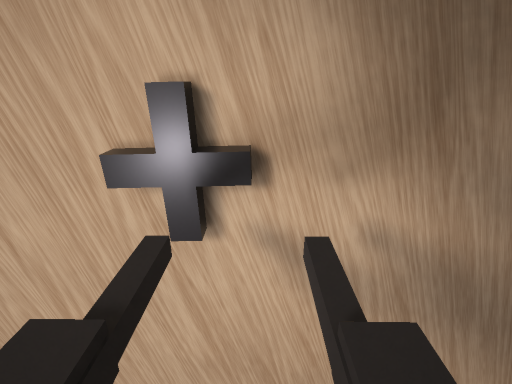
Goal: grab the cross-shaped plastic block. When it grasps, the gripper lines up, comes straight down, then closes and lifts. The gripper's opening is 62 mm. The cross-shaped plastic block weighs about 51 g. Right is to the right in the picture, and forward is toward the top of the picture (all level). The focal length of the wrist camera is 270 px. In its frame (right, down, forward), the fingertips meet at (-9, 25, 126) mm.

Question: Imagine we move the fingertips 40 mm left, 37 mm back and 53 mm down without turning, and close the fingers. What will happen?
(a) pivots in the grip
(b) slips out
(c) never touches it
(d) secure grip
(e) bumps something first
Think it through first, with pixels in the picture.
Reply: Open fingertips: (144, 247) and (232, 248)
Their height above the table: 7 mm
Way in: clear.
Between the pads: nothing. They close 6 mm to the side of it.
Answer: c

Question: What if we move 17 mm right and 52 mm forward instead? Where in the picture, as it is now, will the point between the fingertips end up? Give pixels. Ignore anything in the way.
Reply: (277, 133)

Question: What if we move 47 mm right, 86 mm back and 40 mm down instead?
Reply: (310, 317)

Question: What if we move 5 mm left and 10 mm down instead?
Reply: (228, 234)

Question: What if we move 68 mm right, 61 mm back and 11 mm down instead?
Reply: (357, 323)

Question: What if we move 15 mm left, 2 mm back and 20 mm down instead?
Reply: (212, 228)

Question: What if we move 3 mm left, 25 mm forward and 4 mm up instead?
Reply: (227, 198)
